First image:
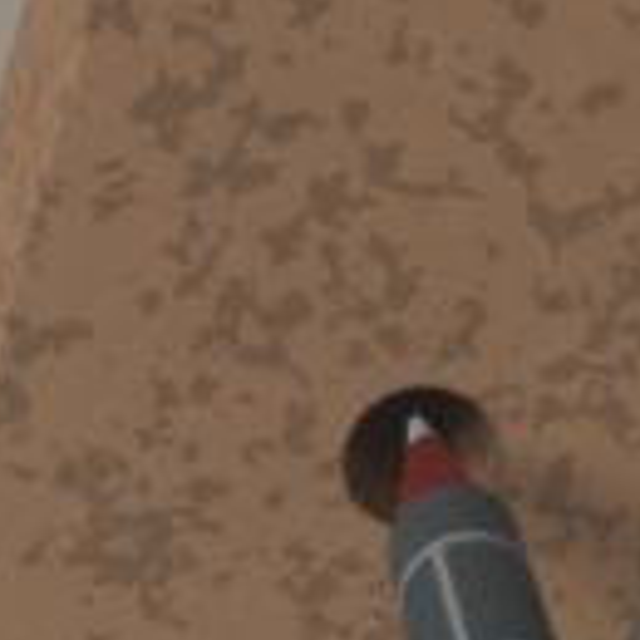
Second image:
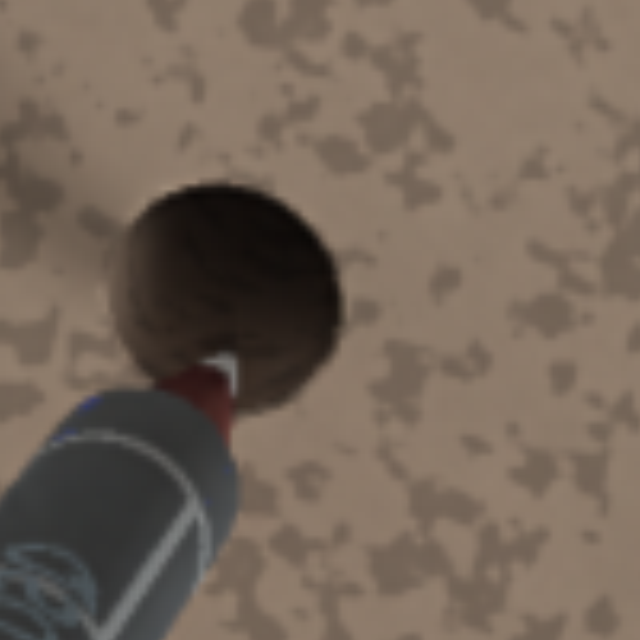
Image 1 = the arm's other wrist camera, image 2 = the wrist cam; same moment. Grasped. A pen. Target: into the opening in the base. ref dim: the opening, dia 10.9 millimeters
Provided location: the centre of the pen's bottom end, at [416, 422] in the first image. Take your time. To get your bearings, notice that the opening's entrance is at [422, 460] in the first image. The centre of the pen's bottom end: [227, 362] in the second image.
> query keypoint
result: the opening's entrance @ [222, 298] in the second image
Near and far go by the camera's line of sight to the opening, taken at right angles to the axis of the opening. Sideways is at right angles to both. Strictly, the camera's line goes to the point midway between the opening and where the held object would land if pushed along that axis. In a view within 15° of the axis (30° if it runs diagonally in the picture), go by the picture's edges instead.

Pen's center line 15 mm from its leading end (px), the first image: [444, 517]
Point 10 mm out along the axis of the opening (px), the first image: [438, 518]
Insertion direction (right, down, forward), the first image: [-0.26, -0.27, 0.93]
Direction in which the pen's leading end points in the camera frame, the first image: [-0.28, -0.32, 0.91]
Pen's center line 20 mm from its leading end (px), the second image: [135, 492]
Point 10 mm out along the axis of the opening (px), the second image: [181, 368]
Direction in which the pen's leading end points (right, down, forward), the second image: [0.27, -0.09, 0.96]
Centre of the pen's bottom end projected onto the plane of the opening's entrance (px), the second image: [228, 361]
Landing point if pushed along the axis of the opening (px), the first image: [416, 421]

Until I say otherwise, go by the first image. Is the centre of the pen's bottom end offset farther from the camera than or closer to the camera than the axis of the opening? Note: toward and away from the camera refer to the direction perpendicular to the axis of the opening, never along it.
Closer

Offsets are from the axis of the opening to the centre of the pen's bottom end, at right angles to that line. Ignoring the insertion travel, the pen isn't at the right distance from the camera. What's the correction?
Move it farther from the camera.

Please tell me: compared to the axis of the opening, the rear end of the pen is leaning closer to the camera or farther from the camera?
Farther

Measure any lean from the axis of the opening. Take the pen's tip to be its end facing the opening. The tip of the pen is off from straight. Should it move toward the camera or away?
away

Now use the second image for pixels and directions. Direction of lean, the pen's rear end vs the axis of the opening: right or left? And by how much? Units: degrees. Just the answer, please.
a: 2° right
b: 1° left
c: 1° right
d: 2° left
d

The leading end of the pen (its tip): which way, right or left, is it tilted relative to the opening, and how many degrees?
Right, 2°

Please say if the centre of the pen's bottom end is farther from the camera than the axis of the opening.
Yes

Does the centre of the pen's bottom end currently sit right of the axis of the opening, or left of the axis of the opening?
Right

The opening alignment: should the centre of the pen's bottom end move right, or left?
Left
